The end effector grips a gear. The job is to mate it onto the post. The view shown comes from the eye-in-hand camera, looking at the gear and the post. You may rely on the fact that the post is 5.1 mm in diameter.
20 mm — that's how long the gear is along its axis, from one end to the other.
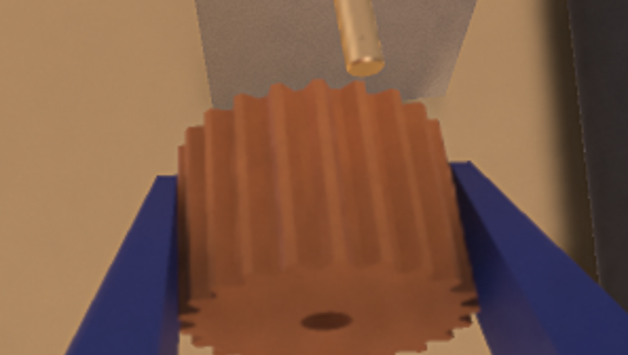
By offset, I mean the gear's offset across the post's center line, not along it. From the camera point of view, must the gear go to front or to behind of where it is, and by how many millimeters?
To behind, 7 mm

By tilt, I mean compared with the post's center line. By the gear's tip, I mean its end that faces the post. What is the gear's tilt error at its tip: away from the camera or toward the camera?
The tip is off by 7° away from the camera.

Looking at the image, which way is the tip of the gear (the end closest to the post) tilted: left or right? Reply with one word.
right

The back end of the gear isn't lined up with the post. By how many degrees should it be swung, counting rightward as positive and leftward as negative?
+2°

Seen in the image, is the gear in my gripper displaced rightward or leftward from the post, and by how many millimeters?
Leftward, 9 mm

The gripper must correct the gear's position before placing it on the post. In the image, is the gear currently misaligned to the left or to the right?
To the left

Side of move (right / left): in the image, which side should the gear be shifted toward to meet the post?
Right
